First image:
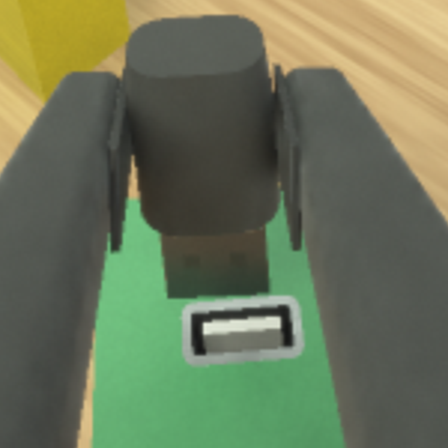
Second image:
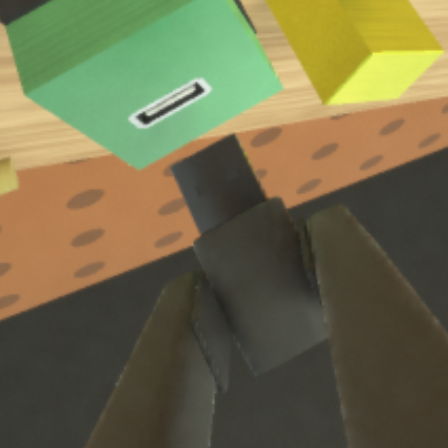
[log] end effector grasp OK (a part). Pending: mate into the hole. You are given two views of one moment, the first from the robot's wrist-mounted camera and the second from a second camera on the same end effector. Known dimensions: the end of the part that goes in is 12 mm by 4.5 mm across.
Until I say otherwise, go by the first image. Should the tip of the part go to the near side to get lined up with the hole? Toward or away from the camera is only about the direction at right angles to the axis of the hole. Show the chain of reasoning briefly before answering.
The first image: tip at [218, 281], hole at [241, 329]
The second image: tip at [203, 150], hole at [170, 103]
Let g be the gap along the axis, d the offset away from the first image's camera, and s the offset to the right in the first image
s ≈ -2.0 mm
In the first image it looks 5.0 mm out along the axis: 0.42 g + 0.91 d + 0.01 s = 5.0
In the second image it looks 9.3 mm out along the axis: 0.89 g + 0.44 d + 0.12 s = 9.3
Solving: g = 10.4 mm, d = 0.7 mm
Answer: Yes

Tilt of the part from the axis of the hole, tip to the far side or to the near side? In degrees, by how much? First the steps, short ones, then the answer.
If it were straight, the part would be seen about 27° from end-on
It's seen about 42° from end-on
Its back end leans 42 - 27 = 15° to the far side, so its tip points to the near side
Answer: Near side, 15 degrees
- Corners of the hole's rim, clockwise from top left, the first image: [190, 312], [289, 304], [294, 347], [192, 355]
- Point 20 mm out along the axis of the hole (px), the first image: [230, 241]
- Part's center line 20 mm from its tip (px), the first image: [204, 143]
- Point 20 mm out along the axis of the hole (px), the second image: [213, 207]
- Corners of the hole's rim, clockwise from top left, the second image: [134, 116], [196, 81], [206, 91], [145, 125]
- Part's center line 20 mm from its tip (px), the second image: [258, 265]
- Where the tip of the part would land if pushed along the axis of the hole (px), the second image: [182, 99]
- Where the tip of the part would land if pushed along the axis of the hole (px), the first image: [224, 325]

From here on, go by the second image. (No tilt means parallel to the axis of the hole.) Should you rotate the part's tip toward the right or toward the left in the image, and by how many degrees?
Toward the right, 2°

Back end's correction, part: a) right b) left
b
